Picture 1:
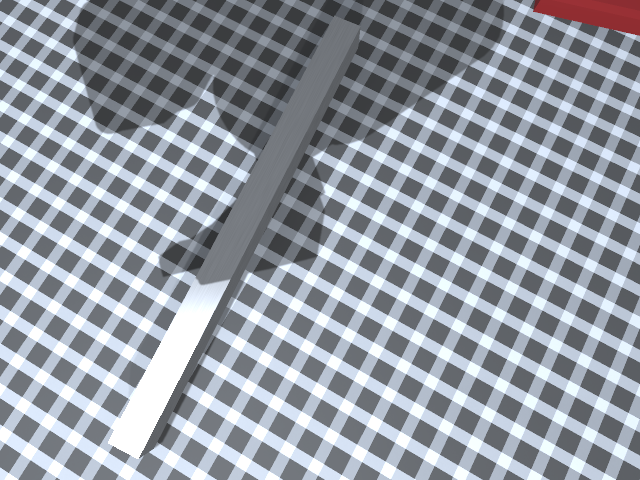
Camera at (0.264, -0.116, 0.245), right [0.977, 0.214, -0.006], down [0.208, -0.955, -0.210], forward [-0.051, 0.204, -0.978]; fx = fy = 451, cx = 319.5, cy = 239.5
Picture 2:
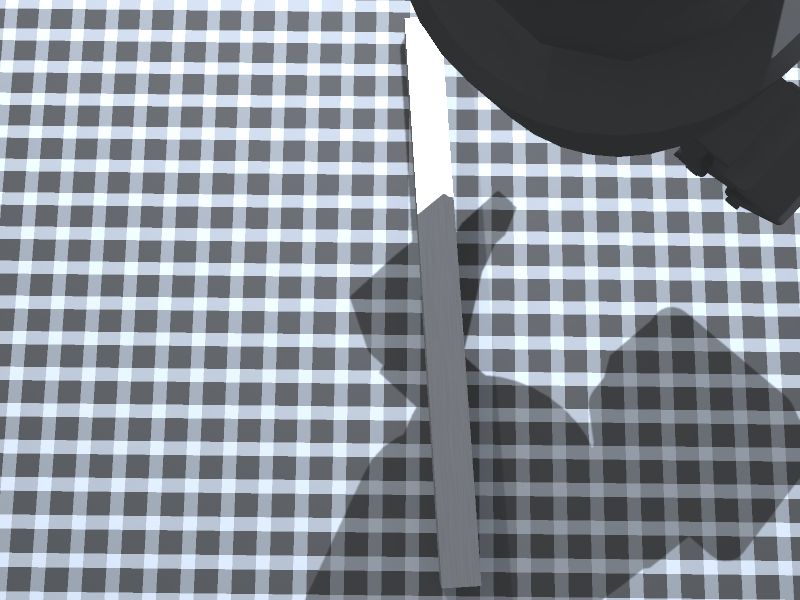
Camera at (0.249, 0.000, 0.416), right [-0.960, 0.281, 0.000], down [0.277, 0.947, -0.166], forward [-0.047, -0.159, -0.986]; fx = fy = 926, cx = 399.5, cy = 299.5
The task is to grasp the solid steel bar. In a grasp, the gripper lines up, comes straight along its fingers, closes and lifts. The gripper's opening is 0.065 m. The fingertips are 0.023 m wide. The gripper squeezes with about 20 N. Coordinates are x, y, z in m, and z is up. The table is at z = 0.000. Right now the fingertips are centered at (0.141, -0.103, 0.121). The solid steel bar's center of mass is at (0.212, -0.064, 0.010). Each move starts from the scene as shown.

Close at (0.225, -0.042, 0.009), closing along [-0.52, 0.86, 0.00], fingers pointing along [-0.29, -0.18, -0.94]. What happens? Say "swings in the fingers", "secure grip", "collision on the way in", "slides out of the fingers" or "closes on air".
collision on the way in

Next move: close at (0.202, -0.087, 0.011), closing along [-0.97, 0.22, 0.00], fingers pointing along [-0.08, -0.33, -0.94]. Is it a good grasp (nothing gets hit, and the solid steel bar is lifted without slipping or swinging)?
Yes.

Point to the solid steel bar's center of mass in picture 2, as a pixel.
(440, 291)

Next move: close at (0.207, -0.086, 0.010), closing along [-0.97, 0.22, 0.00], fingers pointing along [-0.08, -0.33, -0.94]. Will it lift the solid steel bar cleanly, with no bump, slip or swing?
Yes.
